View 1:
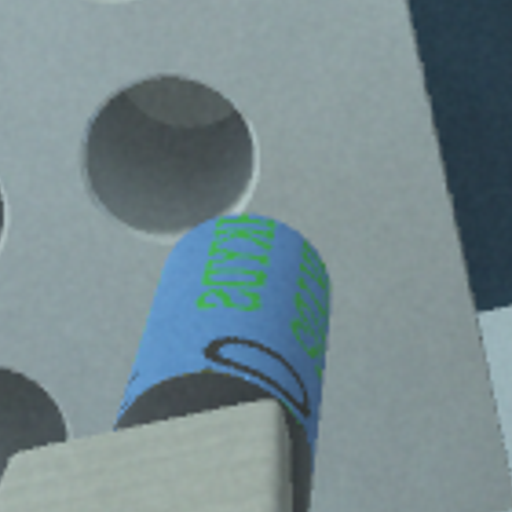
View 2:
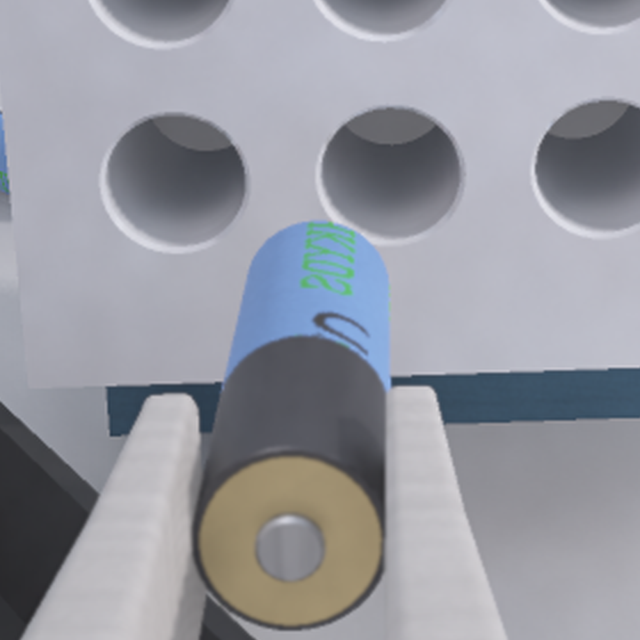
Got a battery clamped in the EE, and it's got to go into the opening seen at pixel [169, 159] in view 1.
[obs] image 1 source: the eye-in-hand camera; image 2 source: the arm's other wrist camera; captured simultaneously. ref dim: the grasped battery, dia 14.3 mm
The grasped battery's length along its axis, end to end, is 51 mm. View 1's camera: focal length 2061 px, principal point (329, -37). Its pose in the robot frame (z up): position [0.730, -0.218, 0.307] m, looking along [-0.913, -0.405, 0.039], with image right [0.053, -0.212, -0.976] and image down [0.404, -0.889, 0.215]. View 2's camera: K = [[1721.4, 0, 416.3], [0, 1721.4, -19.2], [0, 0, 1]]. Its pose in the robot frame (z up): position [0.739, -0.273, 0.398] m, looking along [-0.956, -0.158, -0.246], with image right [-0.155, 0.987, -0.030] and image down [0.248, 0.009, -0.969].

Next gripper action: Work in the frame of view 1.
Tilt the battery's rear end 3.4° right, pivoting on its tip. Shift the battery 7.8 mm left and 5.1 mm toward the camera. Then push it straight in.
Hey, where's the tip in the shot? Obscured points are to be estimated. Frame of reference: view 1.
(245, 292)
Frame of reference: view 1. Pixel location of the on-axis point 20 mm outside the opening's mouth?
(154, 244)
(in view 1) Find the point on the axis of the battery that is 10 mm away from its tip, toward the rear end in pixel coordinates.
(235, 345)
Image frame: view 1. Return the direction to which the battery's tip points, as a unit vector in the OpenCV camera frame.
[0.04, -0.25, 0.97]
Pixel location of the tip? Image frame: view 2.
(317, 287)
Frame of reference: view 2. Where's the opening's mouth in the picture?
(390, 176)
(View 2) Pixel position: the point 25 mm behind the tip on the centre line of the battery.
(306, 393)
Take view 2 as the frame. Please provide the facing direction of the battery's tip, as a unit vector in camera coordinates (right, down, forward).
[-0.02, -0.19, 0.98]
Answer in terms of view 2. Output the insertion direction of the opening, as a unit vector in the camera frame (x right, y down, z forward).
[-0.02, -0.25, 0.97]
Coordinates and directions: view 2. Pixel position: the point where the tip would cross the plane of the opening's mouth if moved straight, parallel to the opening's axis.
(323, 227)
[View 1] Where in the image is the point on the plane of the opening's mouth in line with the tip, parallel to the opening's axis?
(249, 222)
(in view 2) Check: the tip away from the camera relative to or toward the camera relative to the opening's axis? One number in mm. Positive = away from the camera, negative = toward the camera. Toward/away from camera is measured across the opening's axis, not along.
6.2
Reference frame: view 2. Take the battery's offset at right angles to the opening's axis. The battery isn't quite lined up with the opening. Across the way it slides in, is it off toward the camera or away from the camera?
away
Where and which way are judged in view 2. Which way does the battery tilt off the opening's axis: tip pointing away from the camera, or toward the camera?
away
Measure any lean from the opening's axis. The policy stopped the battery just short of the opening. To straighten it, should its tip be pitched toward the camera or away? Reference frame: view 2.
Its tip should be pitched toward the camera.
